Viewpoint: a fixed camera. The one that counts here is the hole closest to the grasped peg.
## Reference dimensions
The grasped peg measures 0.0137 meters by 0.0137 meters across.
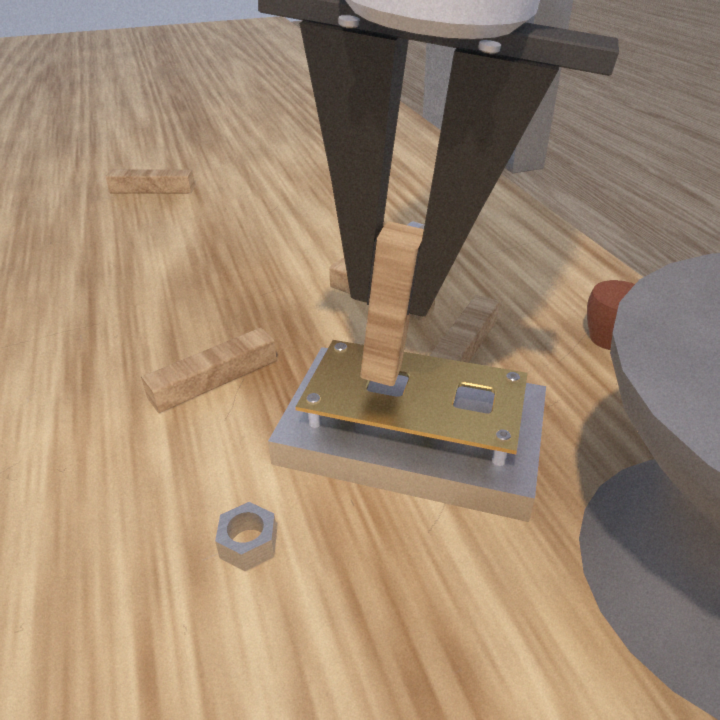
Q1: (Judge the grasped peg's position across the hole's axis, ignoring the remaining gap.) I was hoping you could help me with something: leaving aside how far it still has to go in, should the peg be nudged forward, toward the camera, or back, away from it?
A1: back

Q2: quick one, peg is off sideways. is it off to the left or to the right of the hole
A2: to the left

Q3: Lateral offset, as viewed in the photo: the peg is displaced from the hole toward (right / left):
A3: Left

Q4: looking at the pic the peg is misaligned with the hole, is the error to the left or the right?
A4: to the left

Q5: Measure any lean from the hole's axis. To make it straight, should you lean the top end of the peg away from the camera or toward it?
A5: away

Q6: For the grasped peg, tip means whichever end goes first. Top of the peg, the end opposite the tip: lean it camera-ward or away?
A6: Away

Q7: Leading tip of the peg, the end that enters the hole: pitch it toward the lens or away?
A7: Toward the lens

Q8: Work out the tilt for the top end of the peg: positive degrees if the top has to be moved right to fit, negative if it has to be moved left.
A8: -5.8°
